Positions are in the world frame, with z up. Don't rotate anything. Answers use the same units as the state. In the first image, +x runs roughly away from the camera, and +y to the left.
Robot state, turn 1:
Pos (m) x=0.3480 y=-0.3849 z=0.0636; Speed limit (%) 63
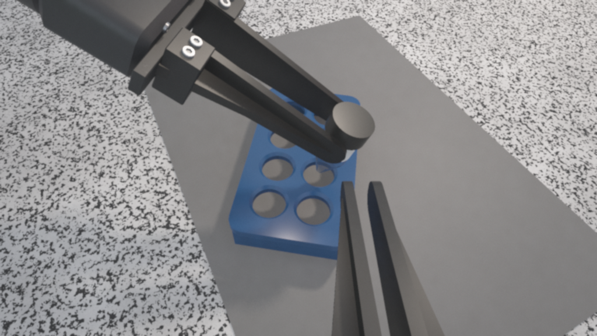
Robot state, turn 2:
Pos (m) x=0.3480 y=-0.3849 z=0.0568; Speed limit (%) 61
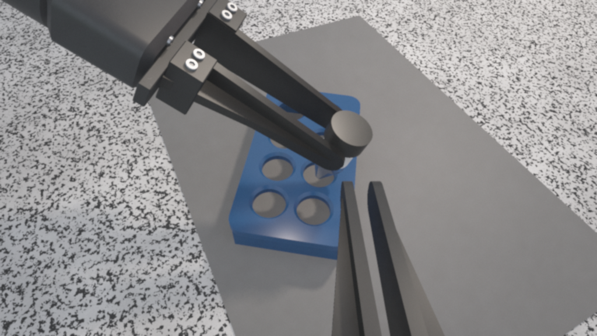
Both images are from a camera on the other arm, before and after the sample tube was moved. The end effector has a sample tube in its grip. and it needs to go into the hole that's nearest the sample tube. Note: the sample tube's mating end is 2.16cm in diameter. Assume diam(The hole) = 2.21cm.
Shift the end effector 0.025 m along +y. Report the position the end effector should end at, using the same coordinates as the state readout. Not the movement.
x=0.3480 y=-0.3599 z=0.0568
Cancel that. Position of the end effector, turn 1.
x=0.3480 y=-0.3849 z=0.0636
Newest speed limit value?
61%
